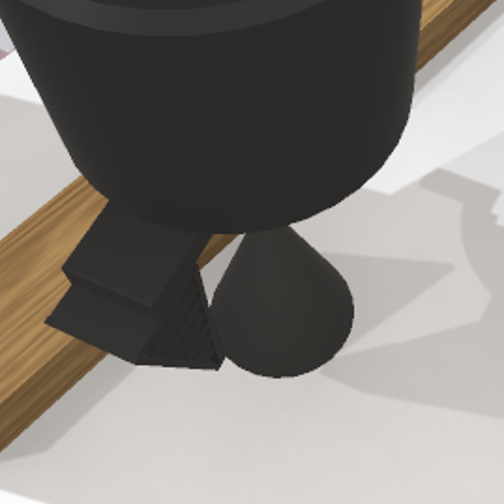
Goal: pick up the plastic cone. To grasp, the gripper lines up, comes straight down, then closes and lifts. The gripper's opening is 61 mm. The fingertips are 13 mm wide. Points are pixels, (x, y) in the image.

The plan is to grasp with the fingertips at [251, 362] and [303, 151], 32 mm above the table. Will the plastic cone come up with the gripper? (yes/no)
yes
